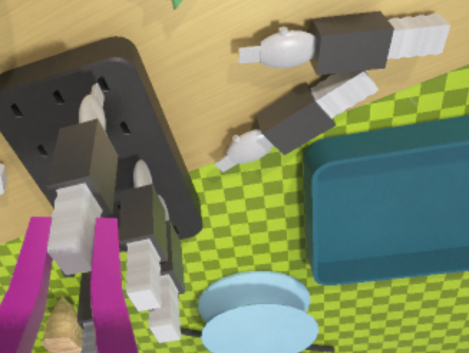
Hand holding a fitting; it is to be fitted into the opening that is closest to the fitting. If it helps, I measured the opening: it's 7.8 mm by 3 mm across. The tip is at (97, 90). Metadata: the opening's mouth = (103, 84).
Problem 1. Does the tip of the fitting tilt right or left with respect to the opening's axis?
right
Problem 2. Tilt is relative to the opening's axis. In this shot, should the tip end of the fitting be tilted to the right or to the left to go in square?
It should be tilted to the left.
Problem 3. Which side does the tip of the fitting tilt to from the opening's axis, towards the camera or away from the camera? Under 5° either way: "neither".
neither
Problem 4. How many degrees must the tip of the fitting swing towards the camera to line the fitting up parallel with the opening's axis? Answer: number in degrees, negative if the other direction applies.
-1
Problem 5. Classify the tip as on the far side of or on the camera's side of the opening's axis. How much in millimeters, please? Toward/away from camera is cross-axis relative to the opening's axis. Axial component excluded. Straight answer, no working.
3.5 mm to the camera's side
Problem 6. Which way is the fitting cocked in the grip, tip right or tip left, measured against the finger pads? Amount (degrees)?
2° right
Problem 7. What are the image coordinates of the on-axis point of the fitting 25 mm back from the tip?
(91, 131)
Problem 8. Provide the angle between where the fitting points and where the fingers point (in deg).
3
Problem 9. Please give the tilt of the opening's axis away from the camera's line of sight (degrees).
35
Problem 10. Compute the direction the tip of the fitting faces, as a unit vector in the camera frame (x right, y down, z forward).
[0.07, -0.66, 0.75]
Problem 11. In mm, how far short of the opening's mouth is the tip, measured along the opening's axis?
9.5 mm
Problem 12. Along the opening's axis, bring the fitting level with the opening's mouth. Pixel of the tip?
(99, 77)
